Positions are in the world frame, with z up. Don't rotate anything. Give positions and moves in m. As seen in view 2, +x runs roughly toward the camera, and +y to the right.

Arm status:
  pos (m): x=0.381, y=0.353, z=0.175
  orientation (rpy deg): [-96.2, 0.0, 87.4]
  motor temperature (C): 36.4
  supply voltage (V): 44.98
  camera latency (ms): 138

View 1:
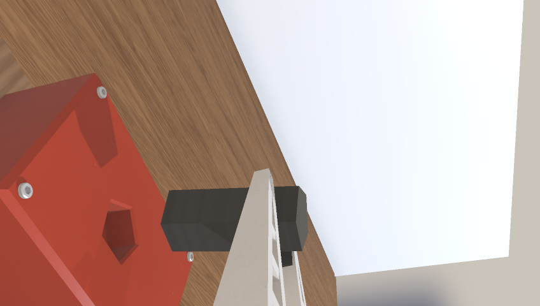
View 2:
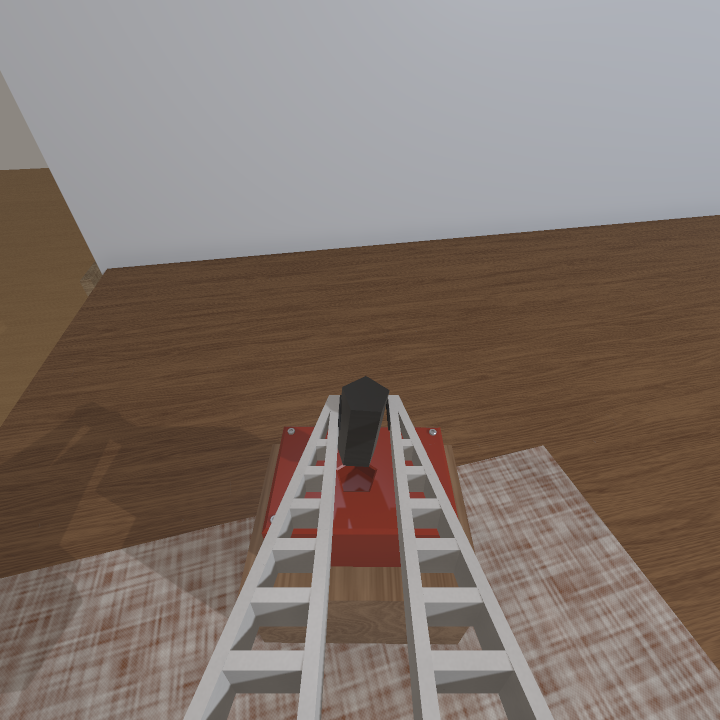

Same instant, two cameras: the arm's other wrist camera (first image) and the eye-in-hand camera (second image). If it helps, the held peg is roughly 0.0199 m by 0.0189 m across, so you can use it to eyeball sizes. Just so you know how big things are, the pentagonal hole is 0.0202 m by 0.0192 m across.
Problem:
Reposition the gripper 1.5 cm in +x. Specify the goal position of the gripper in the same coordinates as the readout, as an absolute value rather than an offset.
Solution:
x=0.396, y=0.353, z=0.175
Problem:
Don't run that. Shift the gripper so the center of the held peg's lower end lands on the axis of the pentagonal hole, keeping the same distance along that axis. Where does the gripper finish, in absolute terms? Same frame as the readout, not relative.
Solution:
x=0.382, y=0.353, z=0.175
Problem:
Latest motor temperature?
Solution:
36.4 C
